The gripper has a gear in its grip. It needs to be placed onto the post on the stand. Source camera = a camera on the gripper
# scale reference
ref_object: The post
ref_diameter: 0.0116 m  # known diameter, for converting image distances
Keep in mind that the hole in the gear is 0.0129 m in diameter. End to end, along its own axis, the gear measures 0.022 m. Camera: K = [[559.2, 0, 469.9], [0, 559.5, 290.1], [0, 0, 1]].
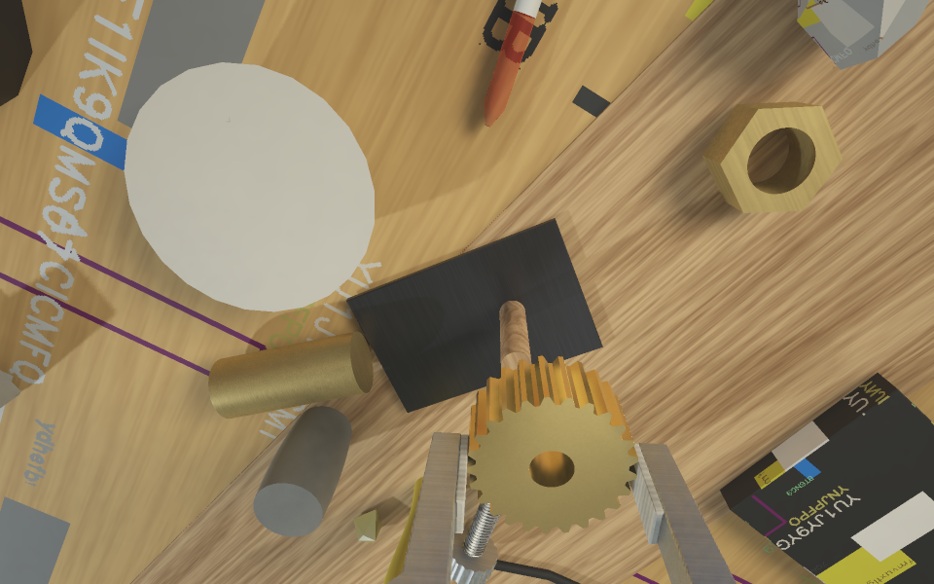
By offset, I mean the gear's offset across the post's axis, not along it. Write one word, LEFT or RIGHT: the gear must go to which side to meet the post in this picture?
LEFT
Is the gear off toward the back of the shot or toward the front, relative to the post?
Toward the back
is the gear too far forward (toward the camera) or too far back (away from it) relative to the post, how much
too far back, 1 mm
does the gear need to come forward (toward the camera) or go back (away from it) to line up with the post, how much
forward, 1 mm
